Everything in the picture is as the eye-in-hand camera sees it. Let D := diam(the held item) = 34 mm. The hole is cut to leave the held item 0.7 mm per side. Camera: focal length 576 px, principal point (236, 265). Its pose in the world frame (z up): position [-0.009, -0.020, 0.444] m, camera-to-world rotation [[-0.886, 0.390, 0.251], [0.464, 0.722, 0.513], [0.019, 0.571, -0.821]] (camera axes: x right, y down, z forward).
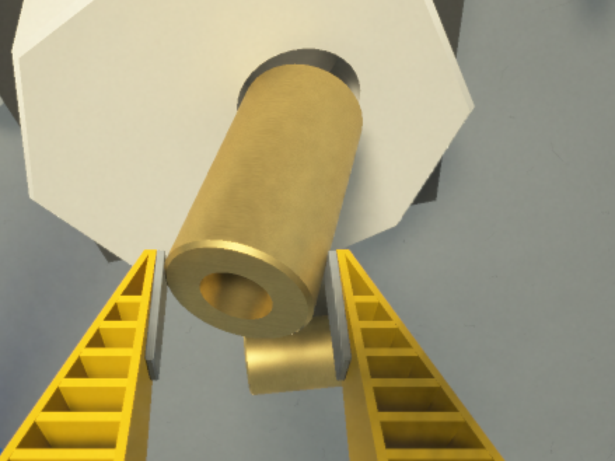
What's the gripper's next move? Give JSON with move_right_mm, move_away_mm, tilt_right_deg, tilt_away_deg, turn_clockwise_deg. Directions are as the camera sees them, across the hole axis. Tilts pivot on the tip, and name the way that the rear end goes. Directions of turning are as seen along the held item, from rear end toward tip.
{"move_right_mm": 0.1, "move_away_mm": -0.1, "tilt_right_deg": 21, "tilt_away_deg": 8, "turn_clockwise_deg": 0}

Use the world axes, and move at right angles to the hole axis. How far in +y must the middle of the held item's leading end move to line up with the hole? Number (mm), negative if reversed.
0.0

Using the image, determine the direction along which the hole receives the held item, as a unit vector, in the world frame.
[-0.09, -0.32, -0.94]

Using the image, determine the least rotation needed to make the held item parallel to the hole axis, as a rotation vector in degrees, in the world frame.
[-11, -18, 7]
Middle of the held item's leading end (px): (301, 118)
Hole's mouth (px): (298, 103)
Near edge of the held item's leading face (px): (291, 64)
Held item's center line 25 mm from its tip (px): (279, 178)
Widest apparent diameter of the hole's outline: 126 px
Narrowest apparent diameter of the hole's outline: 98 px
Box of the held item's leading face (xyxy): [243, 64, 362, 165]
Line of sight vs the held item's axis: 39°
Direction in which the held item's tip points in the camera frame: [0.29, -0.76, 0.58]
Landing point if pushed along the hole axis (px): (298, 103)
